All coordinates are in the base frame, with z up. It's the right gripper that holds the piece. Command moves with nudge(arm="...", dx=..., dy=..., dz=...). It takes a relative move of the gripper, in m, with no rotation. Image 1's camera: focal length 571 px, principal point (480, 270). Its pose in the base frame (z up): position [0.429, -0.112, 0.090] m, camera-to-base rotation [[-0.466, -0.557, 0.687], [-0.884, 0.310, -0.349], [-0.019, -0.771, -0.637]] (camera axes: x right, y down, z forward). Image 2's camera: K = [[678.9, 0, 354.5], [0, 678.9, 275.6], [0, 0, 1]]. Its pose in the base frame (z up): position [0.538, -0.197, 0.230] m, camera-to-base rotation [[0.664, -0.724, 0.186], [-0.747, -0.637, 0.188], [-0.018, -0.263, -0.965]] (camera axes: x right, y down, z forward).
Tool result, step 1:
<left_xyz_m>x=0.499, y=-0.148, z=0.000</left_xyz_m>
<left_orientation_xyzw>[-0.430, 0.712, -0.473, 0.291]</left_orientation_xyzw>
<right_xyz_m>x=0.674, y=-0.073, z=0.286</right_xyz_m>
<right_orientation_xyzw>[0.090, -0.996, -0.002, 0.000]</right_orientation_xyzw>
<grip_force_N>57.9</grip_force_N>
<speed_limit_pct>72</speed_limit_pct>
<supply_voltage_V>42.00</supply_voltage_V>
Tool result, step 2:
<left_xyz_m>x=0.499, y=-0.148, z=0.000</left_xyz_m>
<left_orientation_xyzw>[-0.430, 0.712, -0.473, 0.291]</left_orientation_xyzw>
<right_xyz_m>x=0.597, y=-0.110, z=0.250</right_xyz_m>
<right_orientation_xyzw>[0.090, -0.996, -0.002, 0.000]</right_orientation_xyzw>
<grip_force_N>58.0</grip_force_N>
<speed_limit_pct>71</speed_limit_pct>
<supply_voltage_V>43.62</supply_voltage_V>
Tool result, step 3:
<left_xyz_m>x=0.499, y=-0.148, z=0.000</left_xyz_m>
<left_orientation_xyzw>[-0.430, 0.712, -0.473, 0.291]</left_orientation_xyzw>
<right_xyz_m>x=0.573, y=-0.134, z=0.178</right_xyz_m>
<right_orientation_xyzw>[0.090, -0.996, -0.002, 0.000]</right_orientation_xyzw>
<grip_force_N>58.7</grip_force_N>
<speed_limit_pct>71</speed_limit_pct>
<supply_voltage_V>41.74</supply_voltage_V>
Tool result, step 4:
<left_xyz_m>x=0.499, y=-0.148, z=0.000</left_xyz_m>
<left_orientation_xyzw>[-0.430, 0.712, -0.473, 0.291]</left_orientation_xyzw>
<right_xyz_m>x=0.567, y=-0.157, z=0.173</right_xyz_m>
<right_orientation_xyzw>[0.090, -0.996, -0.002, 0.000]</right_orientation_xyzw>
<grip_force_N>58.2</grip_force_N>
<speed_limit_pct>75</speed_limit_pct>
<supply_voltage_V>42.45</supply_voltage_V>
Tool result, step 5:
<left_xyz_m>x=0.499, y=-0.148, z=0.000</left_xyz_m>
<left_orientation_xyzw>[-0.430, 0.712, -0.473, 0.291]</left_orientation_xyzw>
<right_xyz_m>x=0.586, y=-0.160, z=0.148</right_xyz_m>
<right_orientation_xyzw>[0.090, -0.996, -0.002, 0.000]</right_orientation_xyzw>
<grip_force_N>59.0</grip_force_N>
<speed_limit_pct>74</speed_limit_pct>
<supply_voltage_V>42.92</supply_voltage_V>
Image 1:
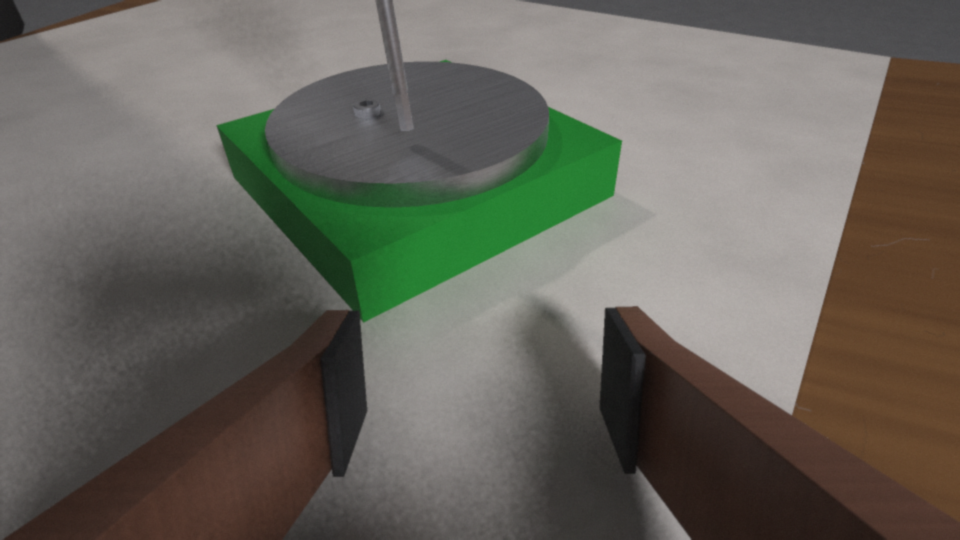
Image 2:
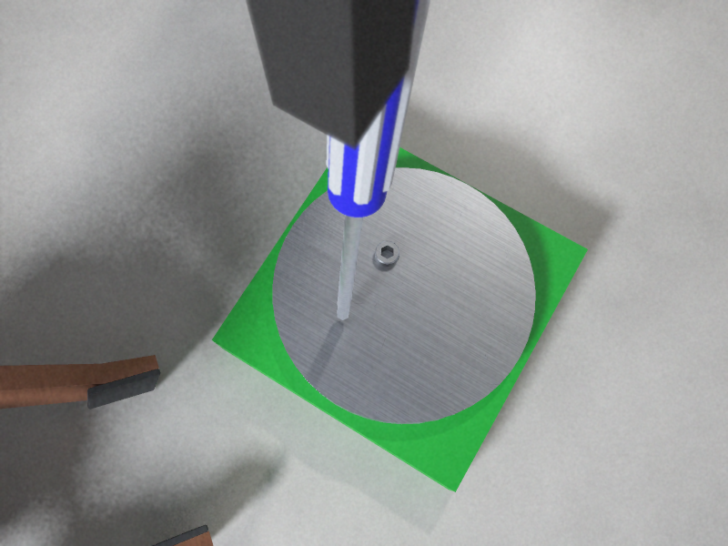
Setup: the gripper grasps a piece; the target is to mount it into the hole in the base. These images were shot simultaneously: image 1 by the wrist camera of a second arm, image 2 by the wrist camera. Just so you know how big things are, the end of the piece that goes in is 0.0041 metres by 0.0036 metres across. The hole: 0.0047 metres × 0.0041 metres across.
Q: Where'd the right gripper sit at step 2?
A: x=0.597, y=-0.110, z=0.250
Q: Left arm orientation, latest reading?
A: [-0.430, 0.712, -0.473, 0.291]
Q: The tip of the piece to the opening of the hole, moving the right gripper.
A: nudge(arm="right", dx=0.025, dy=0.003, dz=-0.001)
